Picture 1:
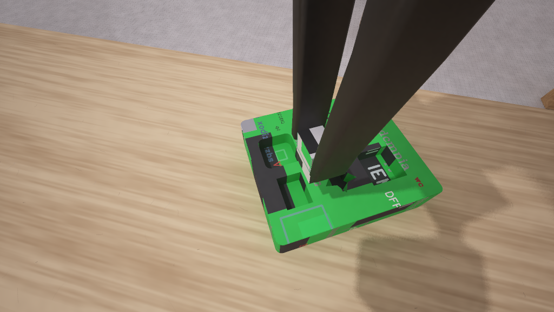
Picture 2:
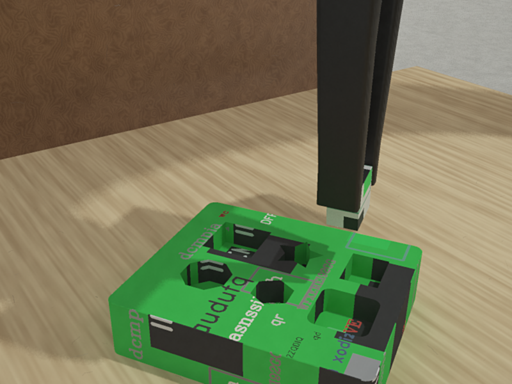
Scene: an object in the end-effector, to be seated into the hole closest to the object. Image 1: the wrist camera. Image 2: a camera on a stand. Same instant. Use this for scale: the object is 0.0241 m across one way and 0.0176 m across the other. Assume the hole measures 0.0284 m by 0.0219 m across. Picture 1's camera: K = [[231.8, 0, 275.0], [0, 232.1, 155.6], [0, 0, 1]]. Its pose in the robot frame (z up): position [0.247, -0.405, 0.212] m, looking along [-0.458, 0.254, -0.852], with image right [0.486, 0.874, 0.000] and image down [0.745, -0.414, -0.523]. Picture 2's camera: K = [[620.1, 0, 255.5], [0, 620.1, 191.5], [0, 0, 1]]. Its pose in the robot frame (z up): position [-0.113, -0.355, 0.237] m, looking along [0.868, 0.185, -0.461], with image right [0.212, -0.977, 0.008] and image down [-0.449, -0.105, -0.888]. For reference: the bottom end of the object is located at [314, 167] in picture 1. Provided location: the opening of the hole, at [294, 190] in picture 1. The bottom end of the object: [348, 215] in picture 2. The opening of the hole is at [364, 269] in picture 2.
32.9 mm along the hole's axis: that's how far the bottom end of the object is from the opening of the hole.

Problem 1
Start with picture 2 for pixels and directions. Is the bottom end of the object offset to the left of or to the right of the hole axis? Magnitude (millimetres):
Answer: left, 12.1 mm
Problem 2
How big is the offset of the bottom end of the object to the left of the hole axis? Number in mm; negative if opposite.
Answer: 12.1
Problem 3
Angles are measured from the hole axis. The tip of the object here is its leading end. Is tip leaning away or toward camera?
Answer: away
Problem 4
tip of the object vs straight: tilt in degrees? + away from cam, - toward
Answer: +8°
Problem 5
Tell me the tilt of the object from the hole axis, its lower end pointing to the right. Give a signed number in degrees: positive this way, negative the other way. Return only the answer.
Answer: 2
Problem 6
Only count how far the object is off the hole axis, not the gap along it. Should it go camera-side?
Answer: Yes.
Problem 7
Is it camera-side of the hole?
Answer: No.
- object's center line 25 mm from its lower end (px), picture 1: [317, 143]
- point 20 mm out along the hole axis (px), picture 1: [296, 179]
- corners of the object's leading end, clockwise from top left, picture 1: [296, 157], [318, 151], [333, 177], [309, 184]
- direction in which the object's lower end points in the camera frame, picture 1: [0.05, 0.63, 0.77]
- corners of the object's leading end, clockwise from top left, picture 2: [339, 200], [369, 206], [357, 231], [326, 224]
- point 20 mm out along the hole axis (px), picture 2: [368, 240]
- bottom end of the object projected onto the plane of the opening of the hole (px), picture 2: [343, 264]
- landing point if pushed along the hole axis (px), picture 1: [308, 186]
